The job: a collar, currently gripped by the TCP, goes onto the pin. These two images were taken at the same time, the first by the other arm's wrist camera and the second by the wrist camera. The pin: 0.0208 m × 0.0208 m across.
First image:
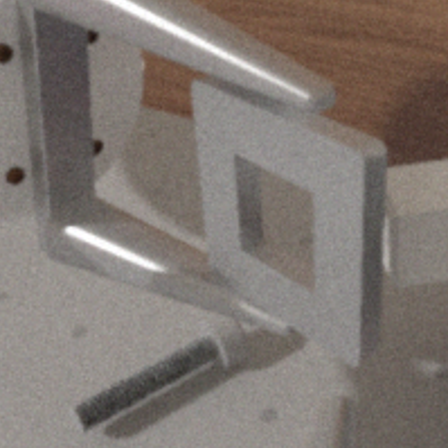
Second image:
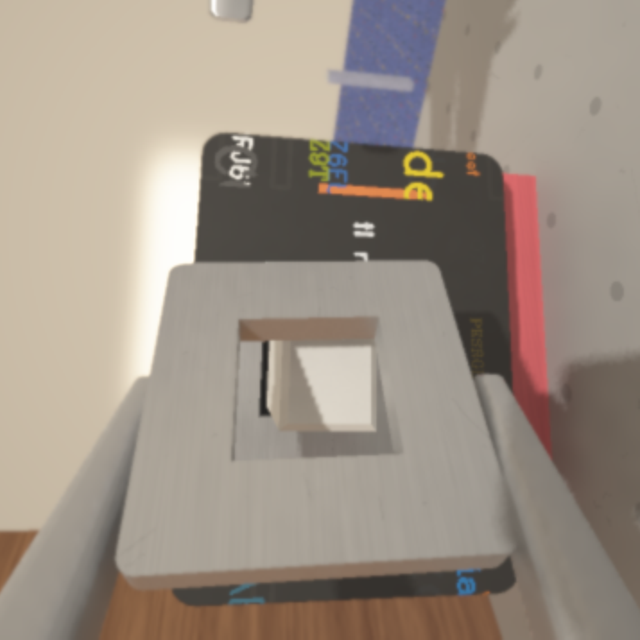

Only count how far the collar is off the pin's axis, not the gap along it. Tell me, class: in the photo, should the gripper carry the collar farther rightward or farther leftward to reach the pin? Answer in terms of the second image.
It should carry it farther rightward.

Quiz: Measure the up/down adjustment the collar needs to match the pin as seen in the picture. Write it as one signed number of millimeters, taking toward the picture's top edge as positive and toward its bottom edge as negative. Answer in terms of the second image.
+2 mm

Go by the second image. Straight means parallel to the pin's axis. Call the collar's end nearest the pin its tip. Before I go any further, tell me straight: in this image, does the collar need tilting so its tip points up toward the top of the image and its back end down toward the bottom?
Yes

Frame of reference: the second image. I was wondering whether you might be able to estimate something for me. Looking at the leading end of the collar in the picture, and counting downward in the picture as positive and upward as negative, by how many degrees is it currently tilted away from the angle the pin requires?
+35°

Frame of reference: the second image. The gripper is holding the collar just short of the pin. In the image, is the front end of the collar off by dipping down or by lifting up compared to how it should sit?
down

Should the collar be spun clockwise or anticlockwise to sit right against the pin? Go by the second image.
clockwise

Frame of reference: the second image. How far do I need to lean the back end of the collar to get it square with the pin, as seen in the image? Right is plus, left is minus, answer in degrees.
4°
